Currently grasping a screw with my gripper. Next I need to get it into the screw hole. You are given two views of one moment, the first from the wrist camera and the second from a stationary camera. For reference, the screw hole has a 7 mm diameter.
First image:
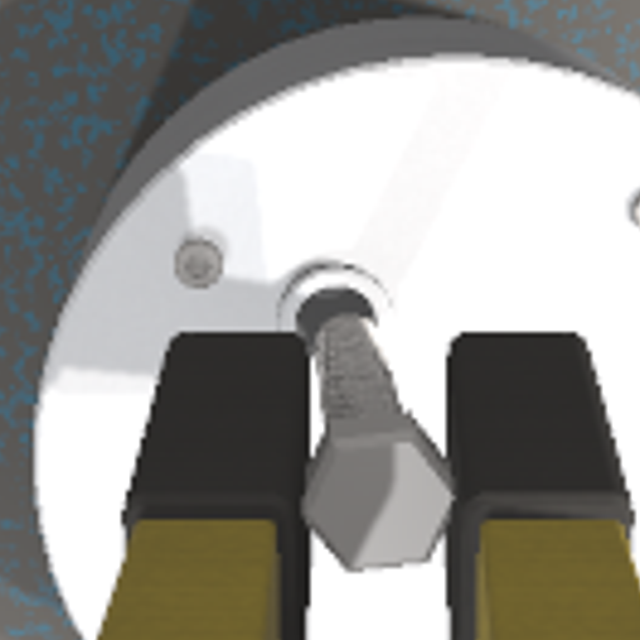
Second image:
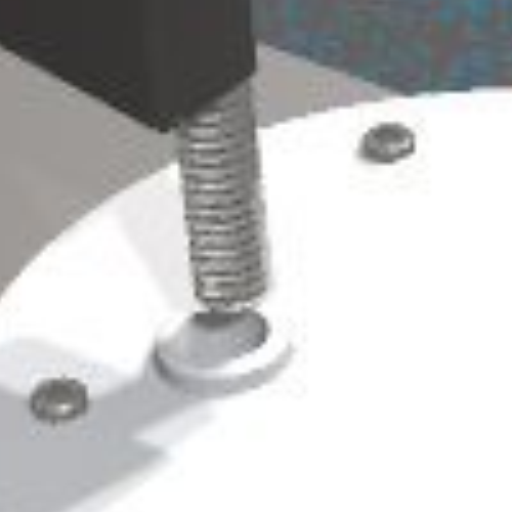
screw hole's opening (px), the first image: [335, 325]
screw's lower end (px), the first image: [348, 346]
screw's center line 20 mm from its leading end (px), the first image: [363, 418]
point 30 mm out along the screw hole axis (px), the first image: [356, 432]
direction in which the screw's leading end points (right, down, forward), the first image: [-0.07, -0.35, 0.94]
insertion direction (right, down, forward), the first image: [-0.07, -0.35, 0.94]
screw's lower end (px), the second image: [235, 291]
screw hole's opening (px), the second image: [222, 333]
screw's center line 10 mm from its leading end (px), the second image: [221, 174]
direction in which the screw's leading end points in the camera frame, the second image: [0.07, 0.89, 0.46]
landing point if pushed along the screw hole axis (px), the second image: [240, 332]
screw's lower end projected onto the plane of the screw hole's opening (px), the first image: [346, 335]
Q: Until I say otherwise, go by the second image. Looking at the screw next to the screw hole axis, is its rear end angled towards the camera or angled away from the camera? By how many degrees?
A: 0°
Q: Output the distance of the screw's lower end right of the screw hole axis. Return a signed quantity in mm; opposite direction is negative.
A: 1.3
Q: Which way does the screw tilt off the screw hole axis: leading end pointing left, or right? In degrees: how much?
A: 0°
